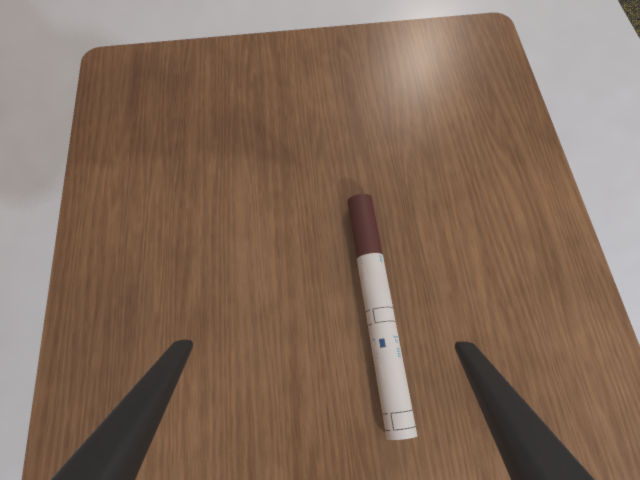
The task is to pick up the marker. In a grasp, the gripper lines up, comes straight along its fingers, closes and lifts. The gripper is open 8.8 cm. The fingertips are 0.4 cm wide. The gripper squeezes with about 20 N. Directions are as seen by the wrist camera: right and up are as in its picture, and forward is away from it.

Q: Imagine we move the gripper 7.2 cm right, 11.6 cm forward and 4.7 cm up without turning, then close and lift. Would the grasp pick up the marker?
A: No
